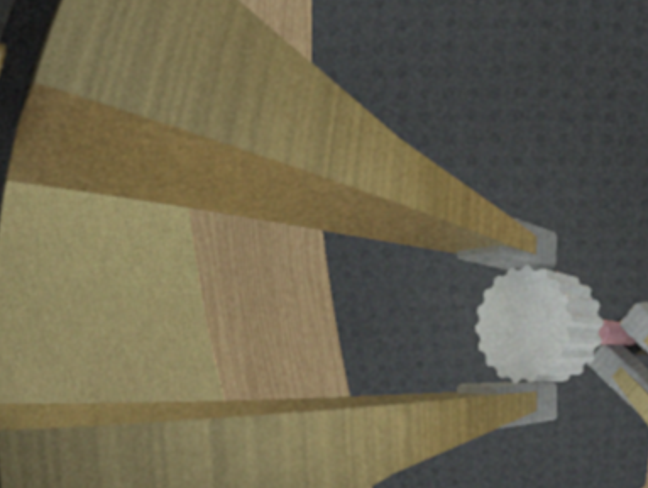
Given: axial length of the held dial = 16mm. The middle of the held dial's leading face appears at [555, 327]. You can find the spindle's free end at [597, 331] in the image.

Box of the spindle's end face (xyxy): [588, 321, 606, 341]
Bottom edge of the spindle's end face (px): [596, 341]
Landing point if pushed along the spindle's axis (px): [597, 331]
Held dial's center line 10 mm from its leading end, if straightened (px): [534, 325]
